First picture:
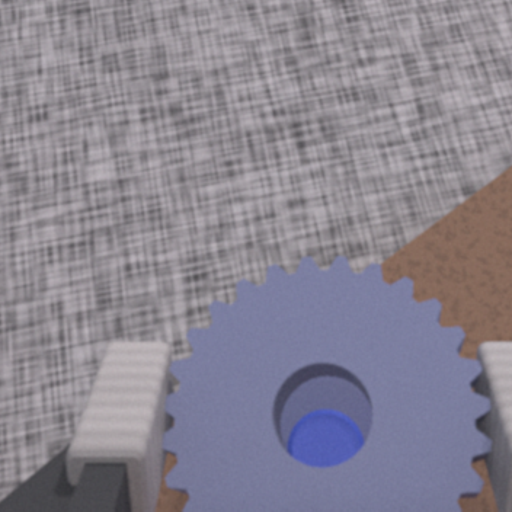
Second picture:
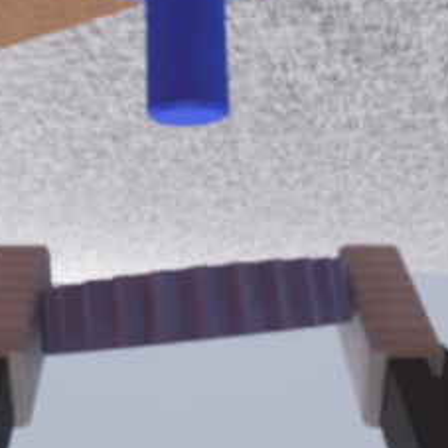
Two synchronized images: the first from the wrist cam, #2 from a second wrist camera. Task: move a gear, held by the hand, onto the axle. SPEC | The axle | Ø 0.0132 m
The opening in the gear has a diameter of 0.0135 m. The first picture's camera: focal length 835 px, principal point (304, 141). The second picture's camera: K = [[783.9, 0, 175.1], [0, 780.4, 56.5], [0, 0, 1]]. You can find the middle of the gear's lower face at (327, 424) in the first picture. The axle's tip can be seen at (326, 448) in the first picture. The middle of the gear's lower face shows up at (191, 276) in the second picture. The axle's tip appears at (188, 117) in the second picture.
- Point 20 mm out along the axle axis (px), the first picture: (326, 429)
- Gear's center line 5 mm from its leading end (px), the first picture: (324, 418)
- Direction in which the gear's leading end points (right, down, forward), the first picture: [0.10, 0.46, 0.88]
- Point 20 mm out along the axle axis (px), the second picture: (191, 247)
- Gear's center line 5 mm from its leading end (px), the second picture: (195, 312)
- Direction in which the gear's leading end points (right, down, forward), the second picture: [-0.10, -0.94, 0.33]
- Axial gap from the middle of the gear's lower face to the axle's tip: 24.3 mm
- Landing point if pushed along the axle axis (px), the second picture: (187, 117)
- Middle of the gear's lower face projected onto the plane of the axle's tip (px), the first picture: (326, 448)
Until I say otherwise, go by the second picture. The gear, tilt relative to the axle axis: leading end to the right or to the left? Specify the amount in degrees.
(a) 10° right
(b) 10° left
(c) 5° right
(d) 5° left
d
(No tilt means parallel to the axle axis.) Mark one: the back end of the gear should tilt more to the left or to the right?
left
